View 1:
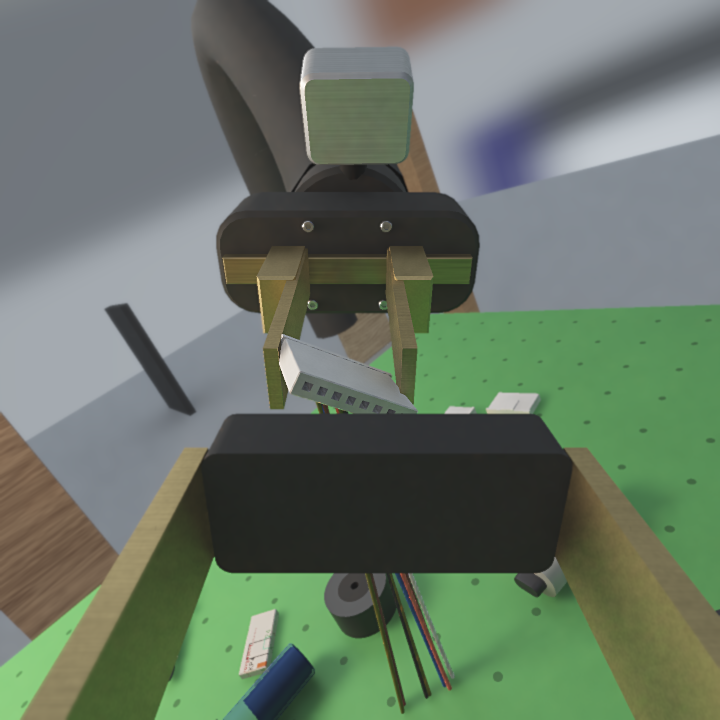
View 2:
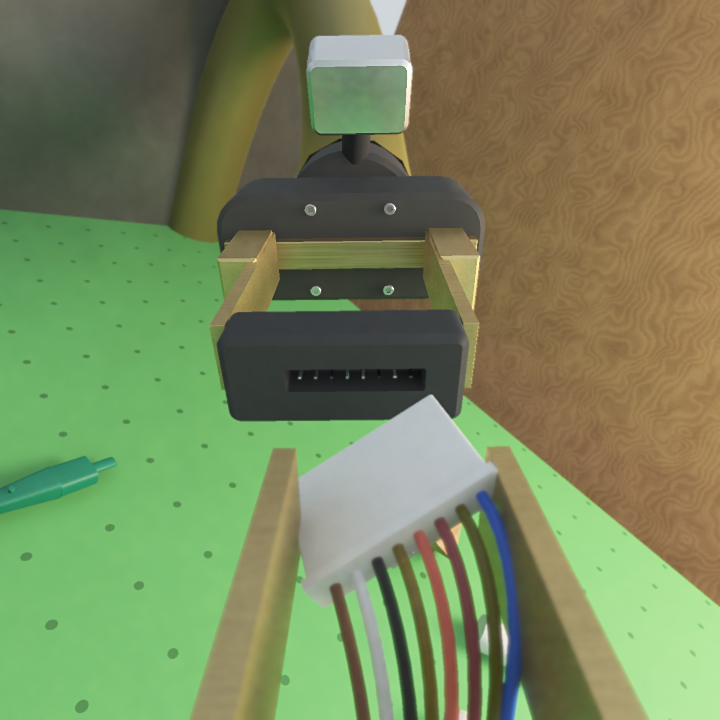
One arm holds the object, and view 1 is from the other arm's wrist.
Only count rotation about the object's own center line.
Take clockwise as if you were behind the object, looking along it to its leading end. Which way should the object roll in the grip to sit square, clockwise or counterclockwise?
clockwise
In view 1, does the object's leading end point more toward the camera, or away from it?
toward
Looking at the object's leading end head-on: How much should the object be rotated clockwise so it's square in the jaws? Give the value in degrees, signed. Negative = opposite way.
-27.3
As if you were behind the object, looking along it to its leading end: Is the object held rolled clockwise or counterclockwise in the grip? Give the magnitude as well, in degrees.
counterclockwise, 27.3 degrees
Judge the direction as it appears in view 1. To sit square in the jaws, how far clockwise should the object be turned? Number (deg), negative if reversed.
-27.3
